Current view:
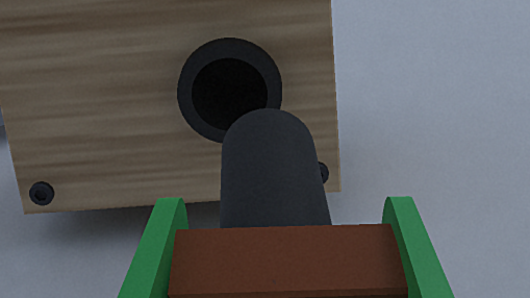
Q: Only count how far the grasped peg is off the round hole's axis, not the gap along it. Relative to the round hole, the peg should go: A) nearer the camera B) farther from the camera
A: B
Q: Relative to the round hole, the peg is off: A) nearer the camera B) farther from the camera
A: A
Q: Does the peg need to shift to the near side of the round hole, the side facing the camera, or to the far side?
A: far
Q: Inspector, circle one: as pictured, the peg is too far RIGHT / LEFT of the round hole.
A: Right
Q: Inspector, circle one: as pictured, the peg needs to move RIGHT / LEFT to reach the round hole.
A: Left
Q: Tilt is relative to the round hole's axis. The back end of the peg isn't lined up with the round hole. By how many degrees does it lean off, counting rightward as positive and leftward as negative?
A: +3°
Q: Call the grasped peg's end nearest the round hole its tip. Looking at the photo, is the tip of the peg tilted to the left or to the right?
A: To the left.
